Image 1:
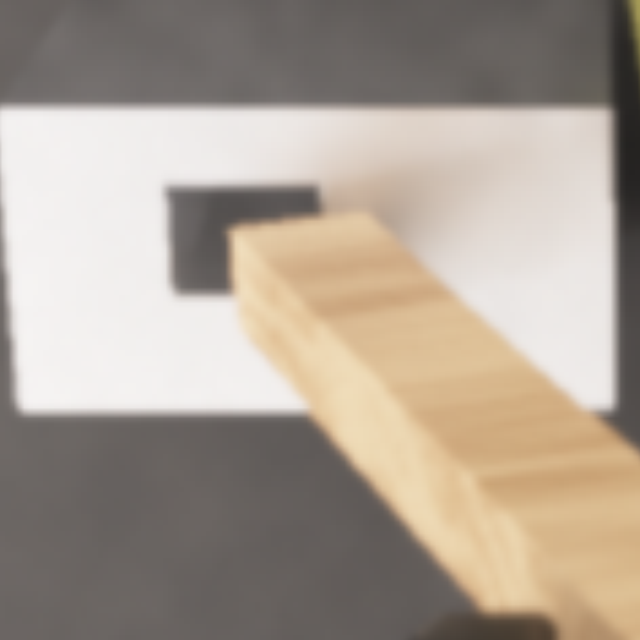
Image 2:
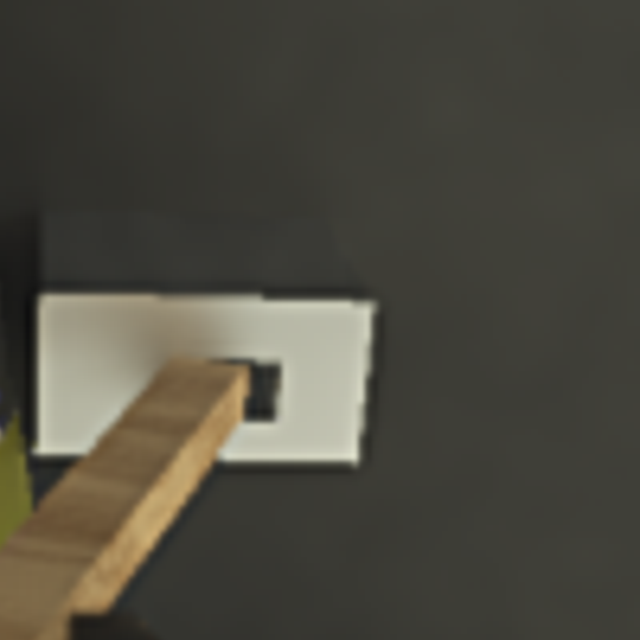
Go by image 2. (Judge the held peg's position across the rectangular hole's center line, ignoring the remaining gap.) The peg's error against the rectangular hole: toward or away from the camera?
Toward

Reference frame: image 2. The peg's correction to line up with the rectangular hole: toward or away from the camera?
Away

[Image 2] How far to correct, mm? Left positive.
-3 mm

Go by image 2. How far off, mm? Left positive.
3 mm

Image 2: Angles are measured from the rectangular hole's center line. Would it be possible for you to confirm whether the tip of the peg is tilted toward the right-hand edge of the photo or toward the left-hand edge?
It is tilted toward the right-hand edge.

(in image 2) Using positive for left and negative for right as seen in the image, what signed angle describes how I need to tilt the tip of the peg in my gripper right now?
21°
